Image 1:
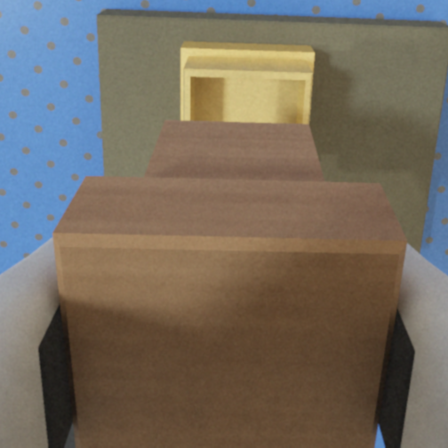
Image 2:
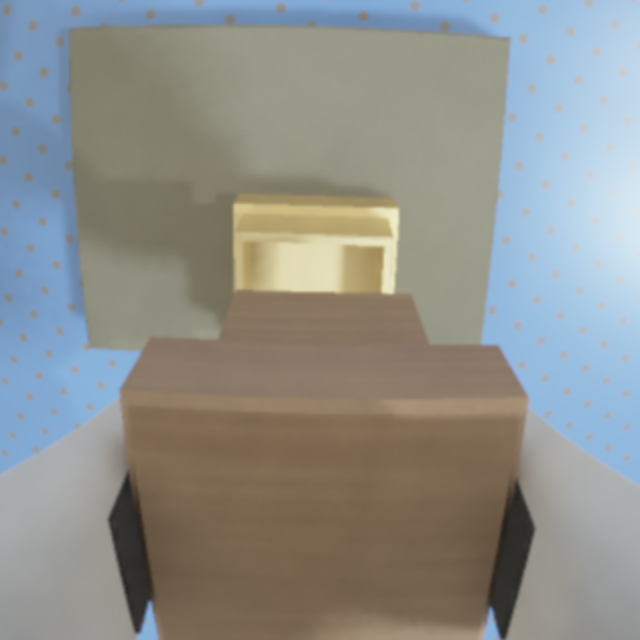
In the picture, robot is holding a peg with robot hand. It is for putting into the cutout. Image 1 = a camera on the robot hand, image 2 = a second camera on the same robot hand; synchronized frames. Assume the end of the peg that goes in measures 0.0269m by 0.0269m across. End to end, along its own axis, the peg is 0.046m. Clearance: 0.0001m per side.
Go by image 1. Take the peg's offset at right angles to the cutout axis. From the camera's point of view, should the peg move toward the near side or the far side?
Toward the near side.
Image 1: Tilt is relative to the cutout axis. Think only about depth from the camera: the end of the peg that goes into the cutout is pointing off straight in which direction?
Toward the camera
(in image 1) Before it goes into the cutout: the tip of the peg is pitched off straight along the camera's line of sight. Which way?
Toward the lens
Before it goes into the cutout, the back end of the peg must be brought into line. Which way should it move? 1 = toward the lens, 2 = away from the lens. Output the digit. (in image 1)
1
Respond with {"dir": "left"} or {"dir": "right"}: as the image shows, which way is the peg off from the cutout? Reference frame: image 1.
{"dir": "left"}
